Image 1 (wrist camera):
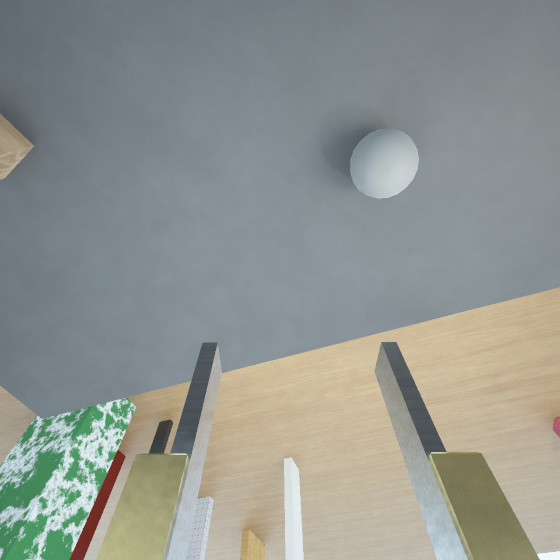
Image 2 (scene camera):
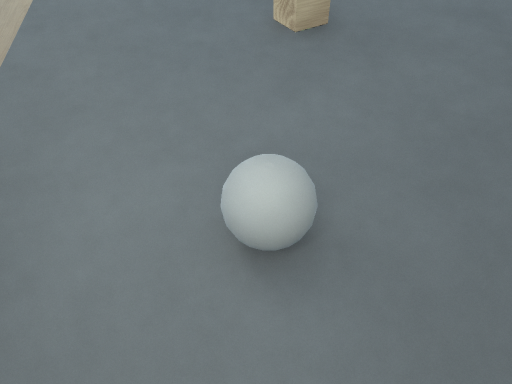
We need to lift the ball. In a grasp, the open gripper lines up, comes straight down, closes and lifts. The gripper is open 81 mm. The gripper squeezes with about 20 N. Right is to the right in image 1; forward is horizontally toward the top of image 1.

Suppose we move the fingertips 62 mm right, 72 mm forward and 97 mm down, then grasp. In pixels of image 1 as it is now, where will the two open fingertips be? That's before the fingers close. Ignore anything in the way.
(327, 167) and (451, 167)

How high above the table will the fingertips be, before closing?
37 mm

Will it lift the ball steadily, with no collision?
No.
